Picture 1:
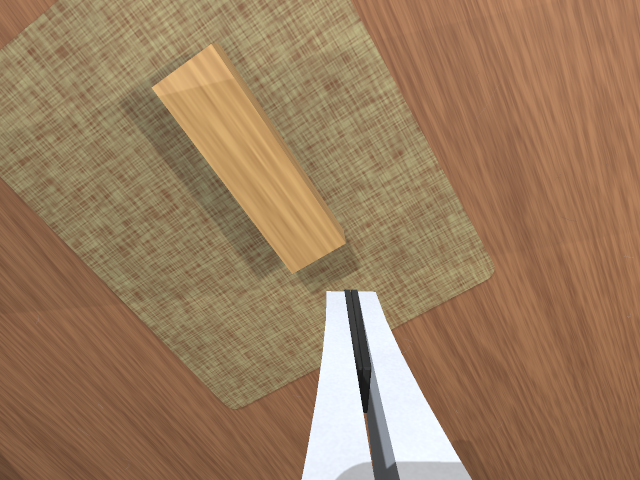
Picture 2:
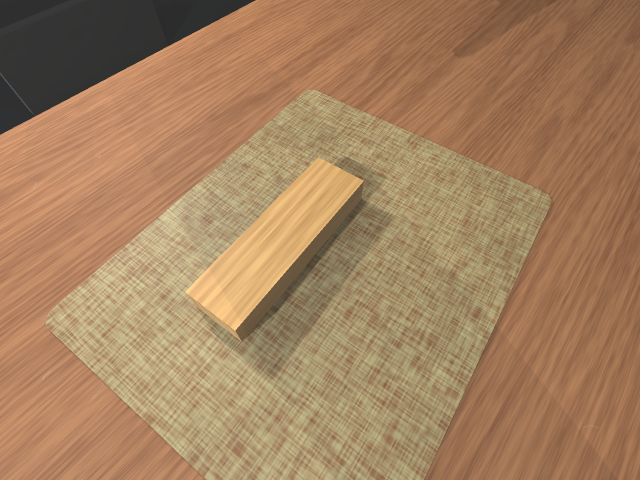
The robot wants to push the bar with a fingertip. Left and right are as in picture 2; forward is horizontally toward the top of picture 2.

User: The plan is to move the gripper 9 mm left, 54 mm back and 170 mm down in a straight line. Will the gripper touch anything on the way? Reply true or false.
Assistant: true
